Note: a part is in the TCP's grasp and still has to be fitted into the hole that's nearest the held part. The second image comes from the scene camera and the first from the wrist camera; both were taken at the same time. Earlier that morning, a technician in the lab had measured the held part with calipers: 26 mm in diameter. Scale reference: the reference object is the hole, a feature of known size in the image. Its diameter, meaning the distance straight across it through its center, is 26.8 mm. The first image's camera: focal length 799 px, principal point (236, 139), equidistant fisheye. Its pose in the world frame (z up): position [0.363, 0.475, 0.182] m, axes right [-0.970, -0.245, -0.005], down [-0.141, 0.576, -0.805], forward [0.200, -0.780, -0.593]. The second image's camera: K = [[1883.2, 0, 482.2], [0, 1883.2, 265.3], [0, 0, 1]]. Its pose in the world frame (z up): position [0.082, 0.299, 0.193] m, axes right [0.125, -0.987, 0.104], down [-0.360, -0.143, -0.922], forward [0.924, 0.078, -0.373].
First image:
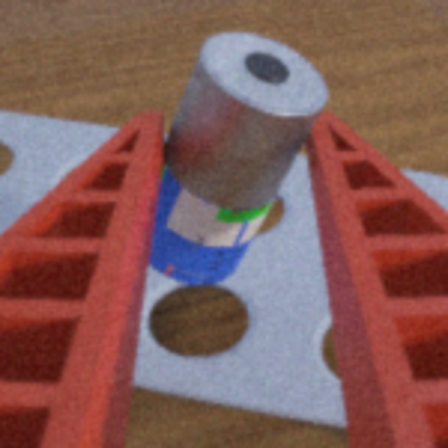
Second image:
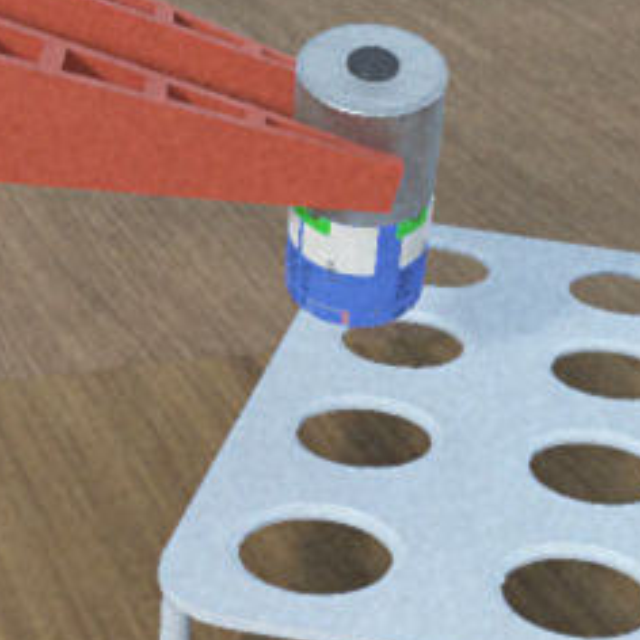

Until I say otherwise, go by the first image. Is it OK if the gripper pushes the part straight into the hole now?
Not yet. Tilt the part's top 20.0° left and 3.7° away from the camera, pivoting on its tip. Move the part 1.8 mm right and 4.3 mm away from the camera. Then push it straight in.
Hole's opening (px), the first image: (198, 315)
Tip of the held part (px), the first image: (186, 242)
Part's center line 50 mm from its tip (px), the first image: (265, 70)
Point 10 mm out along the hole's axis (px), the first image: (196, 289)
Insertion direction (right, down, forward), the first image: [0.00, 0.81, 0.59]
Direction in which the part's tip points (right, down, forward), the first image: [-0.34, 0.74, 0.58]
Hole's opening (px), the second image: (365, 430)
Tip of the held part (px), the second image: (354, 280)
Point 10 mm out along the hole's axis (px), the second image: (369, 384)
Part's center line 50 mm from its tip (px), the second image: (372, 66)
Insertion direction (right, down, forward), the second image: [-0.10, 0.92, 0.37]
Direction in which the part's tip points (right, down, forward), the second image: [-0.11, 0.73, 0.67]
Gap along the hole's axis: 30.9 mm
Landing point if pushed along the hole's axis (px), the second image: (341, 426)
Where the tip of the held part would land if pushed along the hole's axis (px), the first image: (192, 328)
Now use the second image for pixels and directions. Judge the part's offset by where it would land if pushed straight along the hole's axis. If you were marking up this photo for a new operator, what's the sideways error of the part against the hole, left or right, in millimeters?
Left, 4.5 mm
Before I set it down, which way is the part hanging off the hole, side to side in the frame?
Left
